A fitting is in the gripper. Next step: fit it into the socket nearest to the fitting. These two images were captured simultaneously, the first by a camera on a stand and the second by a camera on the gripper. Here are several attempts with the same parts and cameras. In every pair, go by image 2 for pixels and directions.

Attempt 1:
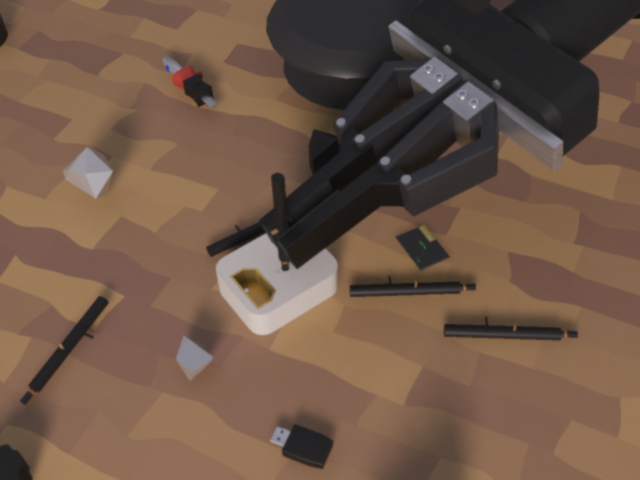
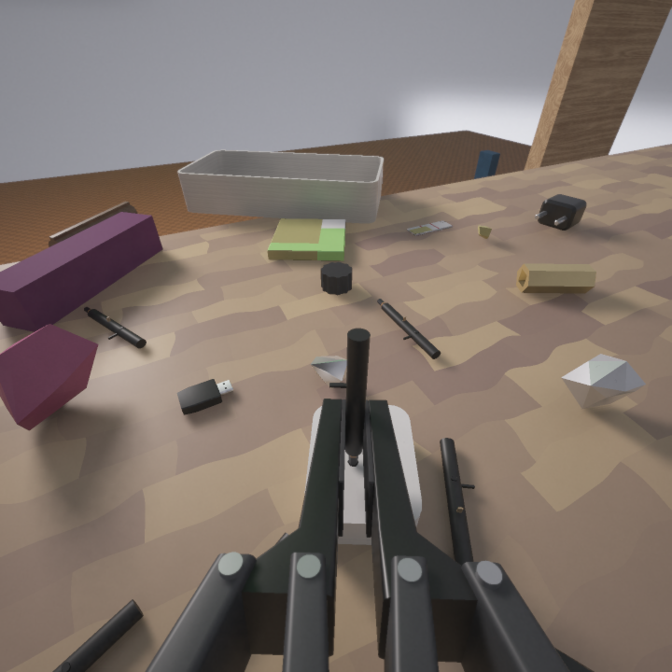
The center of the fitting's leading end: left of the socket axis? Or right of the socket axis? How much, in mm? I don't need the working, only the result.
0.0 mm

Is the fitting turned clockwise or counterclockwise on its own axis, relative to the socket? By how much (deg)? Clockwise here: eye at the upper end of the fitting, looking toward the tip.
0°

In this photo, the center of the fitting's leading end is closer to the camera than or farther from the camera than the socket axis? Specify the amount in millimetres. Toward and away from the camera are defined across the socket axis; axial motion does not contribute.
0.0 mm

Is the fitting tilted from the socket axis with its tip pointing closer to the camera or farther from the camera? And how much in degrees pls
0°

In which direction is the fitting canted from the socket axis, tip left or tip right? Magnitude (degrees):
0°

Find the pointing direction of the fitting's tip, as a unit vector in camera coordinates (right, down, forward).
[0.00, 0.78, 0.63]

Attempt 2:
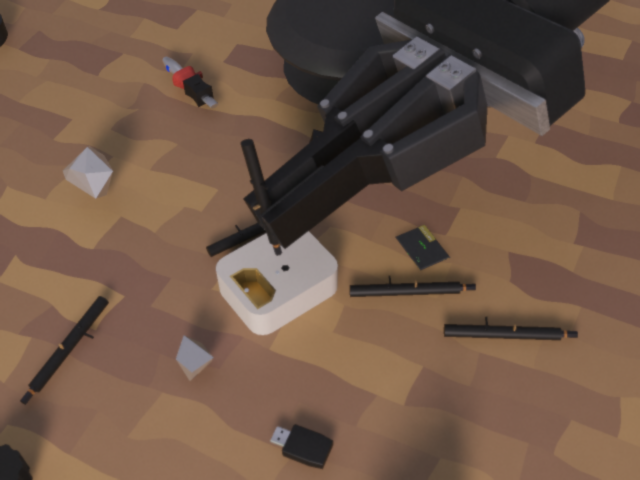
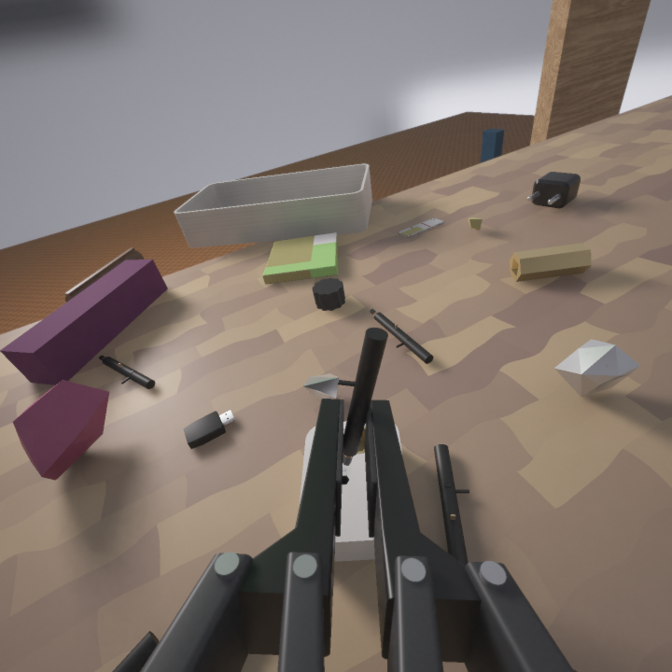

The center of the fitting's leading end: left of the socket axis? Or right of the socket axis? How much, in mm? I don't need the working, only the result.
2.8 mm right

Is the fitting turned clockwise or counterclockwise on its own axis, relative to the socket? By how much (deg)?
1° clockwise

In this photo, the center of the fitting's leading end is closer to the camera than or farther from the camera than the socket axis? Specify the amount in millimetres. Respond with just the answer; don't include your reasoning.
1.0 mm farther

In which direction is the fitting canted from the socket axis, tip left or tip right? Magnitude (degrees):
16° left

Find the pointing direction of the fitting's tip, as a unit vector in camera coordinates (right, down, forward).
[-0.12, 0.78, 0.61]

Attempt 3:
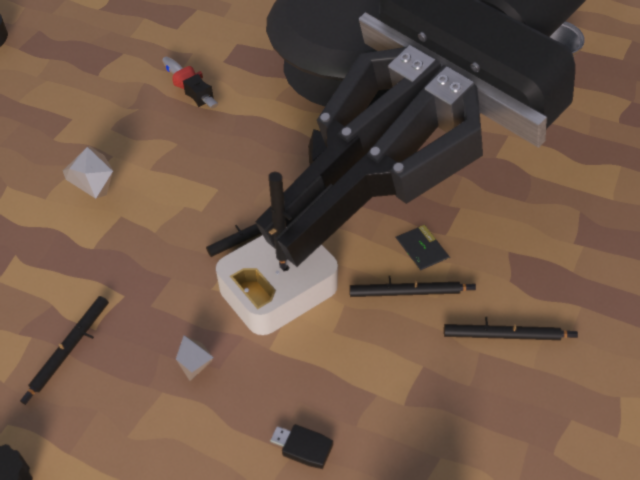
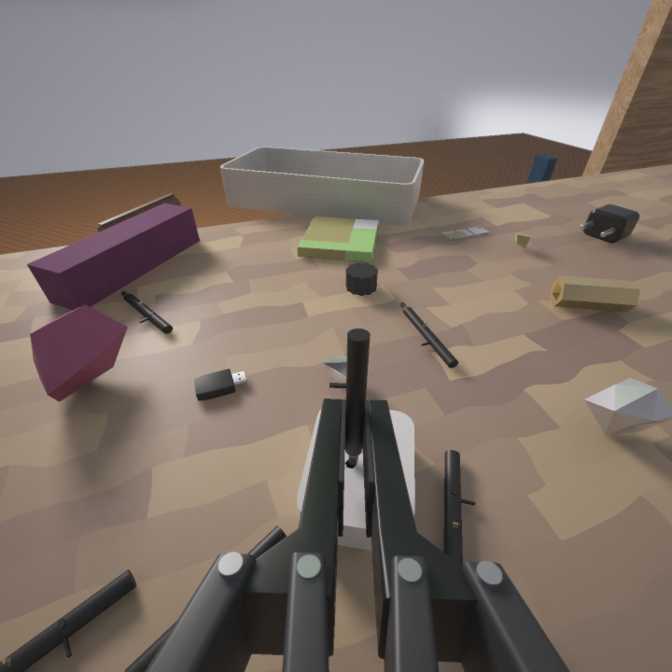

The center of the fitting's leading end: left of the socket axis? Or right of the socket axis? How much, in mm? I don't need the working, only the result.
0.9 mm right

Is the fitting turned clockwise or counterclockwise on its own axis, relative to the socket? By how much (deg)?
7° counterclockwise

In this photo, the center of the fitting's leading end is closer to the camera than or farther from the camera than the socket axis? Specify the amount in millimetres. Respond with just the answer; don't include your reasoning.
0.7 mm farther

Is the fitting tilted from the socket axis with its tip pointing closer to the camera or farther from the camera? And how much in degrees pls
0°

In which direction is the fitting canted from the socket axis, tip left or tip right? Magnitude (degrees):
0°

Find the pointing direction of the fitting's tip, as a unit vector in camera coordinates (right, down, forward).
[0.00, 0.78, 0.63]
